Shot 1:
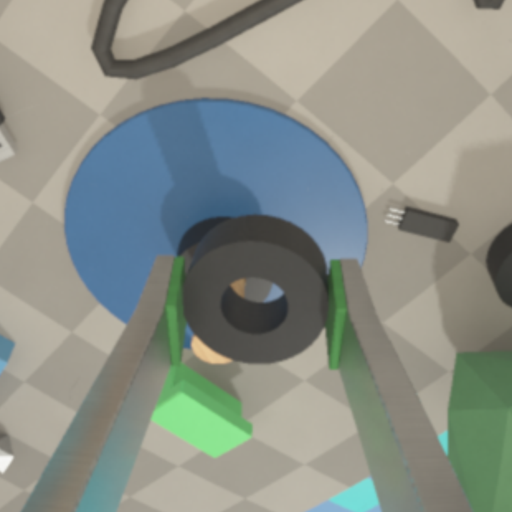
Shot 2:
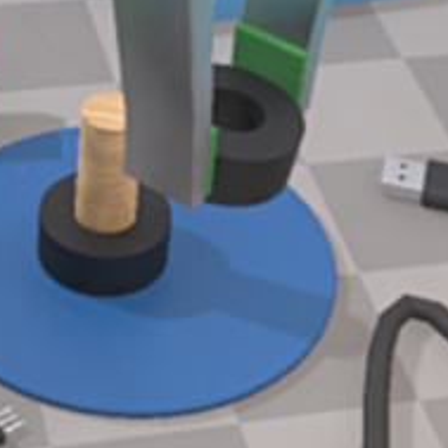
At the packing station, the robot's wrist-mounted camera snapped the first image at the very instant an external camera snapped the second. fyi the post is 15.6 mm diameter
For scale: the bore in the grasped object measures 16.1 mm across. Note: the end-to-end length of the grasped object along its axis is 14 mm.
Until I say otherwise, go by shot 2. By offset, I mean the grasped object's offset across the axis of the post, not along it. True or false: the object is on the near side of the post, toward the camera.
True

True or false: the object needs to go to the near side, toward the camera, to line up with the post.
False

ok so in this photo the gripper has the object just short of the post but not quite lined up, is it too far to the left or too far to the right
too far to the right

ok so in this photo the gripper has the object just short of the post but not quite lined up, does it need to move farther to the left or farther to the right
farther to the left

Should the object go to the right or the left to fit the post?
It should go to the left.

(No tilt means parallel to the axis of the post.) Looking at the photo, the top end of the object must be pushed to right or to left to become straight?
left

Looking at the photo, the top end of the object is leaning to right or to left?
right
